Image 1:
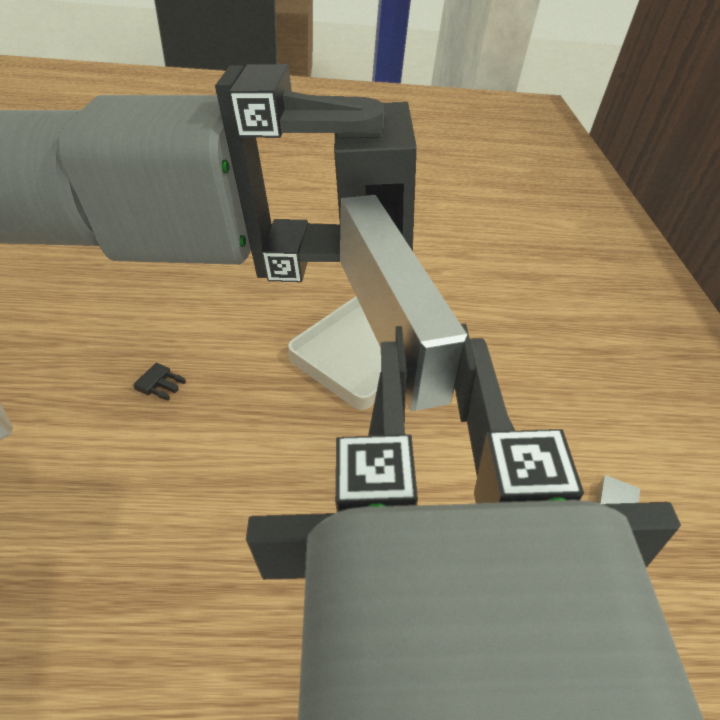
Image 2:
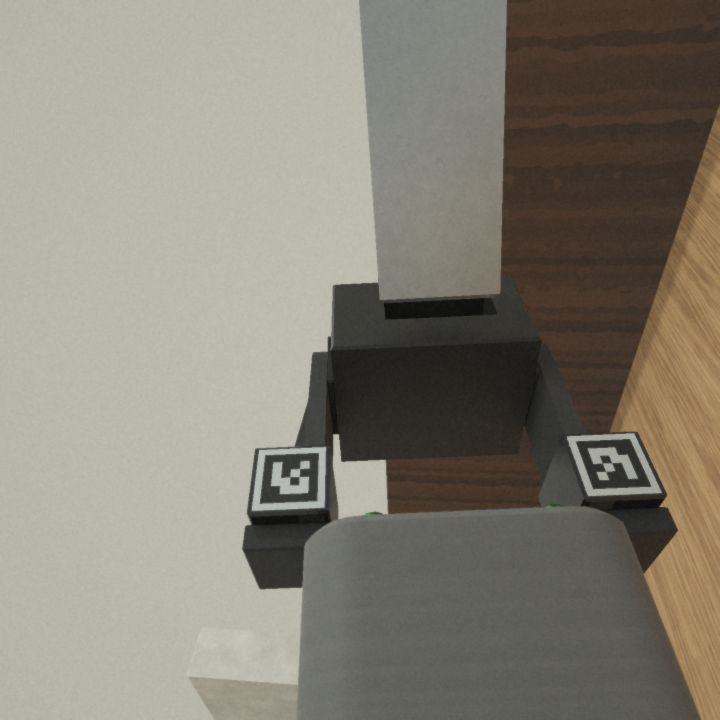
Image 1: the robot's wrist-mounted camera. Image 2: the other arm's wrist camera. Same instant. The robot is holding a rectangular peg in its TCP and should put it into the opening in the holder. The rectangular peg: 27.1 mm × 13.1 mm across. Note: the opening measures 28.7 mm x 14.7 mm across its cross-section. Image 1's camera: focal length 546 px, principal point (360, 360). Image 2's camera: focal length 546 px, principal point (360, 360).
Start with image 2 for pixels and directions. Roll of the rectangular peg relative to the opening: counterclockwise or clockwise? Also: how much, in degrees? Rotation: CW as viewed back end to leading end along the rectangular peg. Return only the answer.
5.0 degrees clockwise

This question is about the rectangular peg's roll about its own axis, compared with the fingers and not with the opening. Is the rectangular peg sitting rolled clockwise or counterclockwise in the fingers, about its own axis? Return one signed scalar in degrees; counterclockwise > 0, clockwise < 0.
-4.7

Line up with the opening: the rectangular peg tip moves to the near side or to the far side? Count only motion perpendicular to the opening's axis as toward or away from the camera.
far side

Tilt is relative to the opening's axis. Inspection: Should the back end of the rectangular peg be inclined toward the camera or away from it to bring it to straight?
The back end should be inclined 14.9° toward the camera.

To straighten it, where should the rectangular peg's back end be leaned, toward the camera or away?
It should be leaned toward the camera.

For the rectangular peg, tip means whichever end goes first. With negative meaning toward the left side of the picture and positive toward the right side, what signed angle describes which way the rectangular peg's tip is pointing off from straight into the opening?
+4.5°

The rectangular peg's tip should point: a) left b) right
a
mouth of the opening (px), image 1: (384, 217)
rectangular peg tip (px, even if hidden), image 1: (356, 227)
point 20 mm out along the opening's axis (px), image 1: (387, 246)
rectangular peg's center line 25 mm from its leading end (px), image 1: (375, 263)
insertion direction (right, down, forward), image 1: [-0.02, -0.72, 0.69]
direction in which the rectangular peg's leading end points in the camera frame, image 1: [-0.28, -0.66, 0.69]
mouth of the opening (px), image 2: (437, 301)
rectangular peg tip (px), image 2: (437, 293)
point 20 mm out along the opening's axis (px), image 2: (441, 232)
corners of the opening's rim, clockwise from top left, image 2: (382, 289), (486, 284), (497, 314), (385, 319)
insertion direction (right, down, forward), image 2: [0.04, 0.78, 0.63]
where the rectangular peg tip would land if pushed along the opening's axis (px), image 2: (436, 326)
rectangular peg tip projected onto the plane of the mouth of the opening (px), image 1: (355, 214)

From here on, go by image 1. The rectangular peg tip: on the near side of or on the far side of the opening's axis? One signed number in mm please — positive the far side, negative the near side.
-2.2

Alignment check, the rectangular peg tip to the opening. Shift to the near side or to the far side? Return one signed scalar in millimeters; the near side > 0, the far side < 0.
-2.2

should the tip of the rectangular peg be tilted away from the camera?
no

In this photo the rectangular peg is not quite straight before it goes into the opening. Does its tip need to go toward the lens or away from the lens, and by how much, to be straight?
Toward the lens, 1.8°
